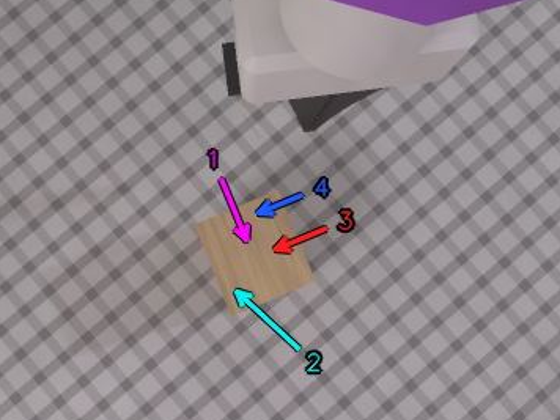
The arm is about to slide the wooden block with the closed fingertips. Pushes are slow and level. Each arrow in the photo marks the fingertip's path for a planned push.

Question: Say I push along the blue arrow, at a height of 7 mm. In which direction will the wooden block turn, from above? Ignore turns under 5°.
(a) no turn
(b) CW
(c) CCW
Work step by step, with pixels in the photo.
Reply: The push goes from (300, 195) to (258, 212).
In the photo, it goes mostly left.
The center of mass is at (254, 255).
The push's line passes above the center of mass.
Pushing left, above the center of mass, turns it counterclockwise.
Answer: c
